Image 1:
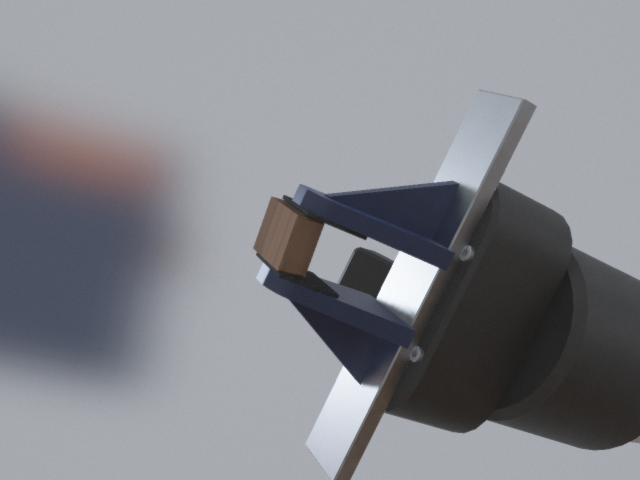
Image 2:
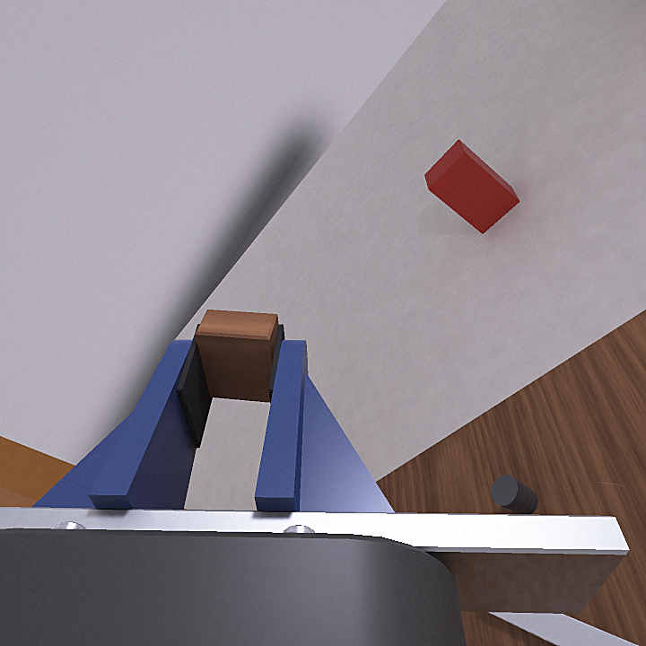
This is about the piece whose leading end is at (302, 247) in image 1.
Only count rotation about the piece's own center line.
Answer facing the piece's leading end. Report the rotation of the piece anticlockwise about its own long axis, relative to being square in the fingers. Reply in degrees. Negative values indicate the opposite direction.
6

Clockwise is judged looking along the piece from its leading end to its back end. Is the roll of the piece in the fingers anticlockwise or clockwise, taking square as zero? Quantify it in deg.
6° anticlockwise

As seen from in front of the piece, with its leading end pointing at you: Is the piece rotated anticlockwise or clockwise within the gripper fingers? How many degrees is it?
6° anticlockwise

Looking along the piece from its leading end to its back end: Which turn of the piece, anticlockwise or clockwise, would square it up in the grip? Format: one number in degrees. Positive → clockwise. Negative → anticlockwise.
6
